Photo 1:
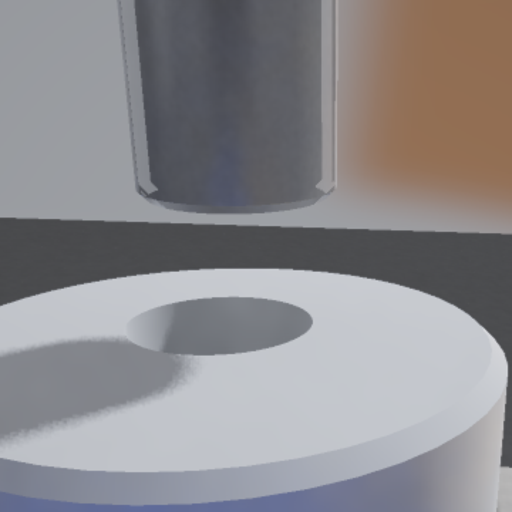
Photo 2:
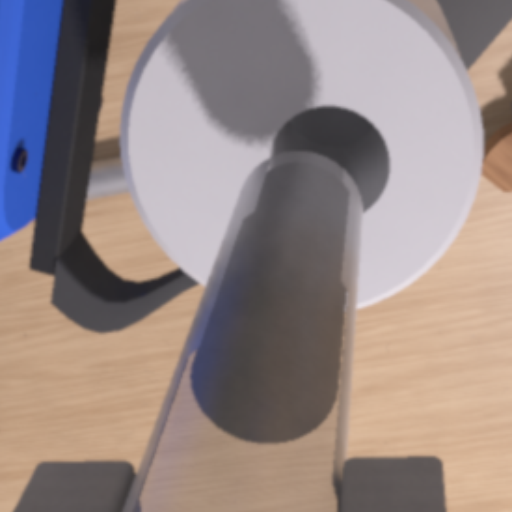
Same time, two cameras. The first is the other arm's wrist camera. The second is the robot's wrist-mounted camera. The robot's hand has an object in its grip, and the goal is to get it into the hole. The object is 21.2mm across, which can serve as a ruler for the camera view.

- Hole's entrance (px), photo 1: (219, 322)
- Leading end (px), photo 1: (237, 195)
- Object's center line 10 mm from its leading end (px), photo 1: (233, 96)
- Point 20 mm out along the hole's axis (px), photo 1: (208, 149)
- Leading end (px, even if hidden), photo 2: (301, 209)
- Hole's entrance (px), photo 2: (329, 165)
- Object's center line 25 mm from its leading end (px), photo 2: (288, 270)
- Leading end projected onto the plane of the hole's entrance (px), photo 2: (304, 178)
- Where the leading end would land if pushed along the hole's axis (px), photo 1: (245, 333)
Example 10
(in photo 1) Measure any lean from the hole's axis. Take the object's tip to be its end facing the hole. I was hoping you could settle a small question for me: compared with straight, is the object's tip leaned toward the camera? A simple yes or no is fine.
No
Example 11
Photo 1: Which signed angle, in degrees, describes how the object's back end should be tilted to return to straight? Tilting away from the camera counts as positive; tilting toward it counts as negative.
+2°
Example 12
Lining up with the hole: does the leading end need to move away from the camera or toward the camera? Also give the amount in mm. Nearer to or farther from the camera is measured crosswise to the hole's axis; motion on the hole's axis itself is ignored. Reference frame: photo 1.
4.4 mm away
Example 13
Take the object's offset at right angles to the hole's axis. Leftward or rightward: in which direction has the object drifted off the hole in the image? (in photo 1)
Rightward
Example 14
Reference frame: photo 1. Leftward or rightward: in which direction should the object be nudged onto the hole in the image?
Leftward
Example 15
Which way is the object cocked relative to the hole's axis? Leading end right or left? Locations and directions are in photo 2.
Right
